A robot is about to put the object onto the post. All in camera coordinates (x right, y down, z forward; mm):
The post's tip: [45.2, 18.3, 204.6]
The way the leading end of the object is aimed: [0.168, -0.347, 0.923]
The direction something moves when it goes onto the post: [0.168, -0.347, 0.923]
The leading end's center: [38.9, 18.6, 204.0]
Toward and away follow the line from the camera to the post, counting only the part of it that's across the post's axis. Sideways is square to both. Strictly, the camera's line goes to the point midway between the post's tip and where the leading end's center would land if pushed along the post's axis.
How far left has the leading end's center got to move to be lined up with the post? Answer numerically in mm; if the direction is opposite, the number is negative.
-6.1

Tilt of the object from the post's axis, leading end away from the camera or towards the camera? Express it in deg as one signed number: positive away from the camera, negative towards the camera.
0.0

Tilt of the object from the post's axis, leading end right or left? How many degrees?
0.0 deg
